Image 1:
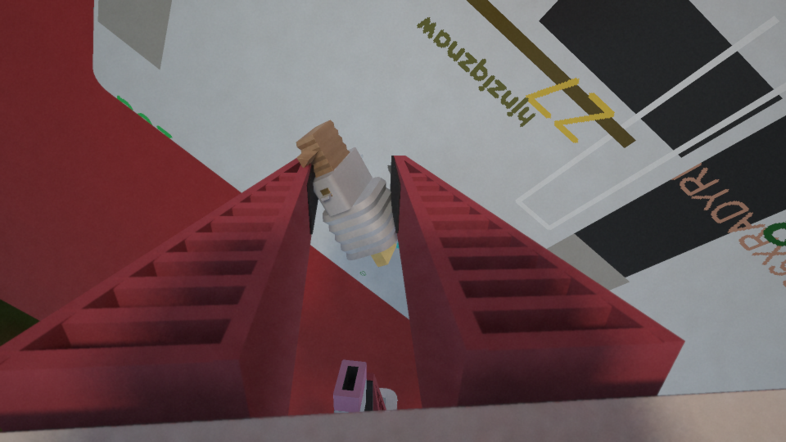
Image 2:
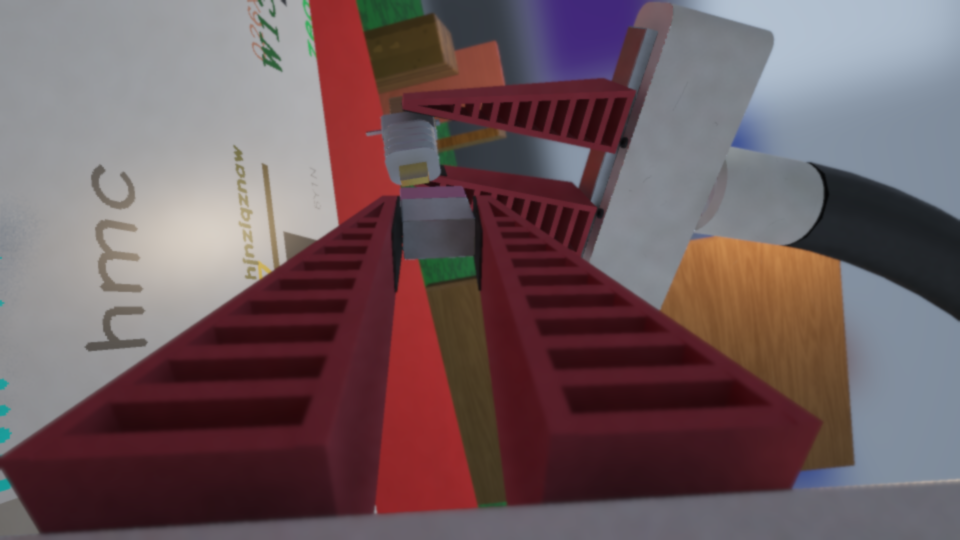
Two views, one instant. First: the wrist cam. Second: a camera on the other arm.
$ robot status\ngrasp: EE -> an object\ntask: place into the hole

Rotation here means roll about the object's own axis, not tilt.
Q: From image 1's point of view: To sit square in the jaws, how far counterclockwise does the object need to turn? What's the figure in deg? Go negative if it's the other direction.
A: 23
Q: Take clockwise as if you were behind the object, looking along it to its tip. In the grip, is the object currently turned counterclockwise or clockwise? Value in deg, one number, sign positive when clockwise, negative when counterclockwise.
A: 23
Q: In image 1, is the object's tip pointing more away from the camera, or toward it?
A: away
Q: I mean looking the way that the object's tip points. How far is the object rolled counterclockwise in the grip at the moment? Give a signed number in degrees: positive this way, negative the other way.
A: -23
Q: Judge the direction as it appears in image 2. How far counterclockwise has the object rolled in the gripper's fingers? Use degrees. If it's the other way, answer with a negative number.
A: 23
